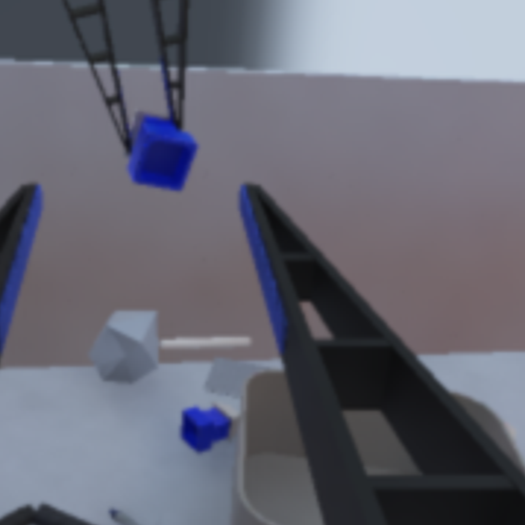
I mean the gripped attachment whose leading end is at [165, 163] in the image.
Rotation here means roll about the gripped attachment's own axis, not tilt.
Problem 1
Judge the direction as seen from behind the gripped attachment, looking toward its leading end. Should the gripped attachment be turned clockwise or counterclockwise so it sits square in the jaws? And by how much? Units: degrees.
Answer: Clockwise, 28 deg
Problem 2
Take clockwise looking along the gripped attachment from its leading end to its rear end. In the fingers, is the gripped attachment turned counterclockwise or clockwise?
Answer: Clockwise
